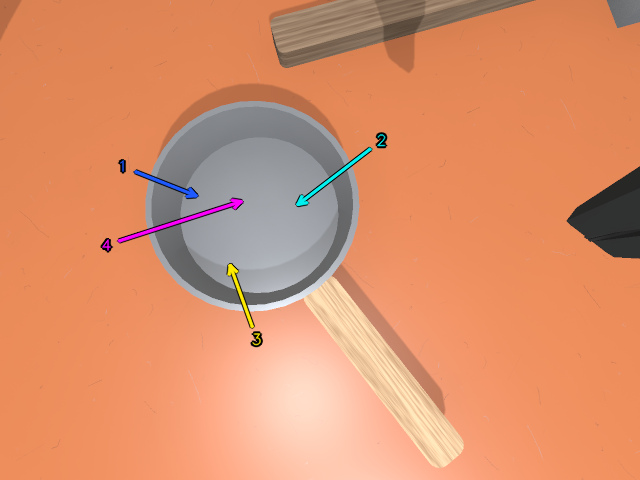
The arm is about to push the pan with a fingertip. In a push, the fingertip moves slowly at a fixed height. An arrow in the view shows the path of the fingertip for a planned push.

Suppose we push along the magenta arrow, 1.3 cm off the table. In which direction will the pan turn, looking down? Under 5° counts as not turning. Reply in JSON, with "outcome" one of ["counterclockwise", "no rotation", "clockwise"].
{"outcome": "clockwise"}
